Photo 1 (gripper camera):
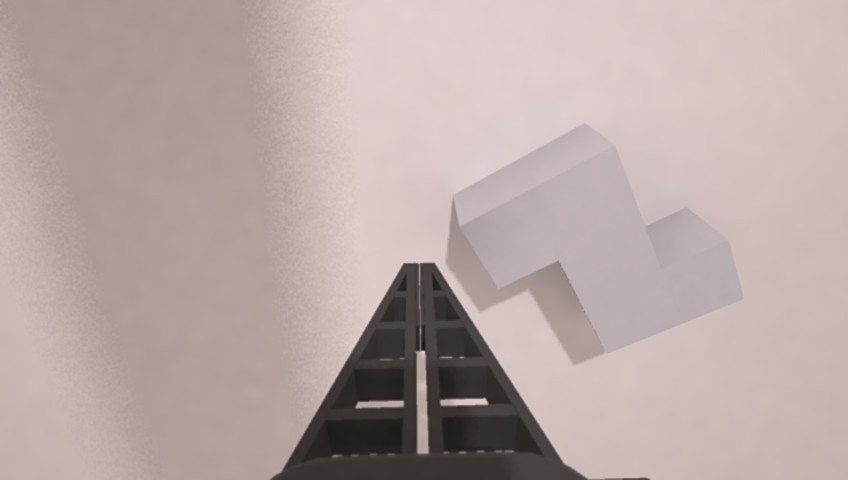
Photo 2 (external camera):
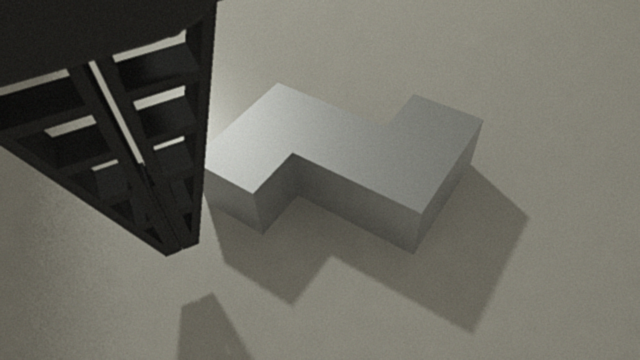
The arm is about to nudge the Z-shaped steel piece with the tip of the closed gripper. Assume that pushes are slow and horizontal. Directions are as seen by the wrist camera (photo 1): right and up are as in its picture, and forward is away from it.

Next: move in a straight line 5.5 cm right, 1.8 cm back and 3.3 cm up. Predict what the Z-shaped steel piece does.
It slides, and turns clockwise by about 40° (seen from above).

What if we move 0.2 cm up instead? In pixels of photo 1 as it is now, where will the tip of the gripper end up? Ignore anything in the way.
(419, 270)

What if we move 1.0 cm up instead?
(419, 247)
